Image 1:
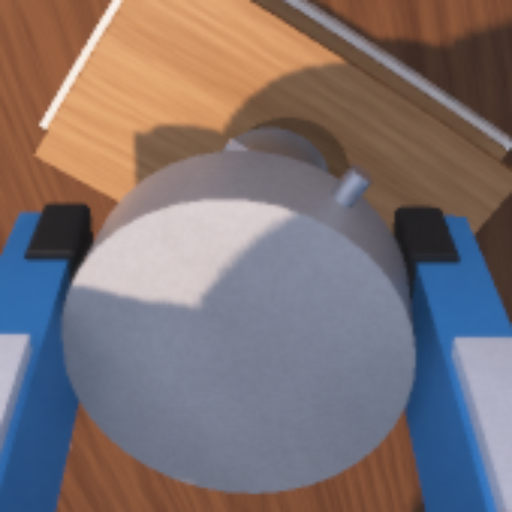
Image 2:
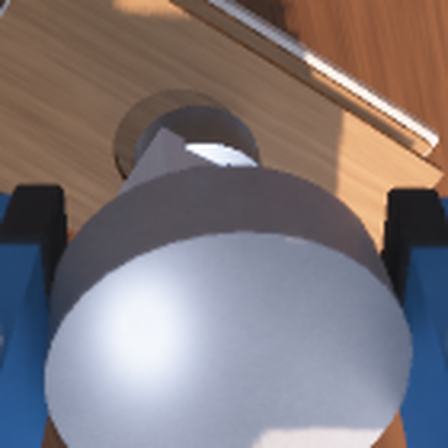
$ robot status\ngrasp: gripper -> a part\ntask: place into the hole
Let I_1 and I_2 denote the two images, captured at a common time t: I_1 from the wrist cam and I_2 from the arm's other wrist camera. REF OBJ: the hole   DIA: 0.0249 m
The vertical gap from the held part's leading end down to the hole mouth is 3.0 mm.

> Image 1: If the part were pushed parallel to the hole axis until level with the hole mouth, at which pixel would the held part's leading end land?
[271, 173]
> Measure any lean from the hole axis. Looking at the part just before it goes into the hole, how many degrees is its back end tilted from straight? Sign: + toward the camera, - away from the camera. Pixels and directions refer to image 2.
-3°
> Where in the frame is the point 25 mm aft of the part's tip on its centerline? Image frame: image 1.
[259, 240]
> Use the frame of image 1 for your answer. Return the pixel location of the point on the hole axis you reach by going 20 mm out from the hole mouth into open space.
[291, 226]
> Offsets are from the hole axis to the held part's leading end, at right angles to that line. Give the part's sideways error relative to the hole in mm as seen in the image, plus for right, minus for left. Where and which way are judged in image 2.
+3.1 mm
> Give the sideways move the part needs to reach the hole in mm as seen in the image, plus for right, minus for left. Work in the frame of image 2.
-3.1 mm
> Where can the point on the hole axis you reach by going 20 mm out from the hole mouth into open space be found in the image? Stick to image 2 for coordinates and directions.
[174, 201]
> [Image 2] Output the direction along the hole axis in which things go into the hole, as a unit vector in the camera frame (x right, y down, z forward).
[-0.02, -0.49, 0.87]
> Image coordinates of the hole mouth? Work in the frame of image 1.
[287, 174]
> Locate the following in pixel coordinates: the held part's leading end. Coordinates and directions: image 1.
[271, 181]
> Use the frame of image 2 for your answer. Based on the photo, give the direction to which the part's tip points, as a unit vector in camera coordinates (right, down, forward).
[-0.13, -0.55, 0.83]
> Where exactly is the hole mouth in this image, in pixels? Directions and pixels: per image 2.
[179, 151]
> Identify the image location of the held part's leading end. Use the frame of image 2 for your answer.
[195, 158]
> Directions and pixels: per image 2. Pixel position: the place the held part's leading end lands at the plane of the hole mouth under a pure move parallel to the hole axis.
[196, 152]
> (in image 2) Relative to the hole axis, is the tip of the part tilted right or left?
left
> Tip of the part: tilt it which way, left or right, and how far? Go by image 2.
6° to the right
